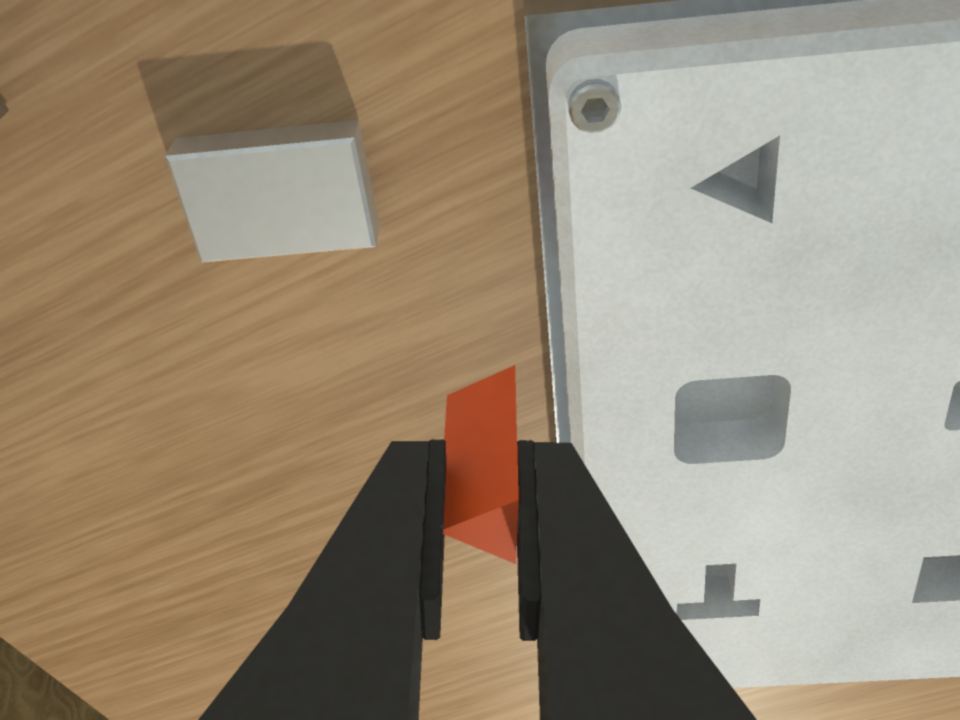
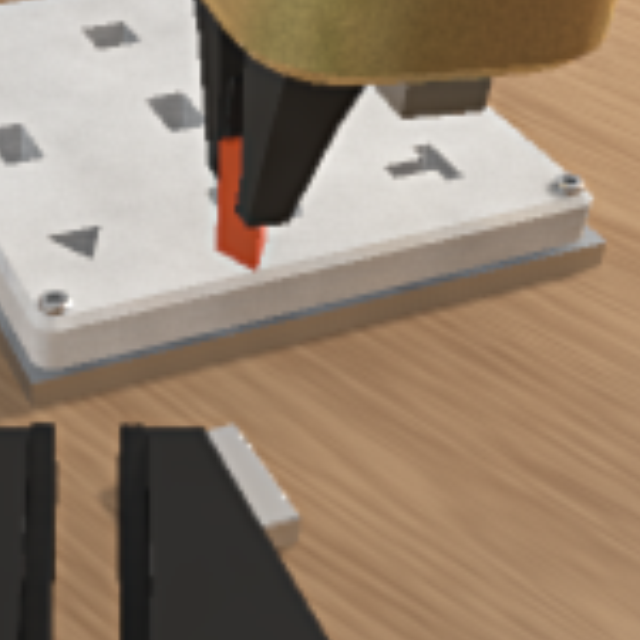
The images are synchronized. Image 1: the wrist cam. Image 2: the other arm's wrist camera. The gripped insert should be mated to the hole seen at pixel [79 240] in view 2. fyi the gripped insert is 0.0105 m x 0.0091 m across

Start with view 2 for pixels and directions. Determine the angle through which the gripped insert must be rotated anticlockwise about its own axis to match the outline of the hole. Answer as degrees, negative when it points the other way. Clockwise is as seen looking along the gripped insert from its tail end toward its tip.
6
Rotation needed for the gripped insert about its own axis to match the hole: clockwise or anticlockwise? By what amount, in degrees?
6 deg anticlockwise
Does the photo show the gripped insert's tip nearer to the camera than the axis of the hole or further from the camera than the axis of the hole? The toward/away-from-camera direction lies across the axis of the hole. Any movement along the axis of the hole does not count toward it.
Nearer
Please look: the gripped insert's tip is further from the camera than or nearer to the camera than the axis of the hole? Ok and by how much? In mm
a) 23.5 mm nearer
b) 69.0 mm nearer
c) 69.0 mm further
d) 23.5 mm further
a
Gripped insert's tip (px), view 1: (491, 395)
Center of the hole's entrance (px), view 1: (747, 183)
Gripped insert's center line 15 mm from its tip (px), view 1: (491, 471)
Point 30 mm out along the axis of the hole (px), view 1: (803, 314)
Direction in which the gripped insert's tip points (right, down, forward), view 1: [0.01, -0.59, 0.81]
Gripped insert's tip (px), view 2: (245, 254)
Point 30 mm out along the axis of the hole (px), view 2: (80, 118)
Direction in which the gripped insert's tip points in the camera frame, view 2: [0.01, 0.79, 0.61]
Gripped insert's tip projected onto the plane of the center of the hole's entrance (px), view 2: (240, 315)
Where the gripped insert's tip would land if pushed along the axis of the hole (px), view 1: (492, 330)
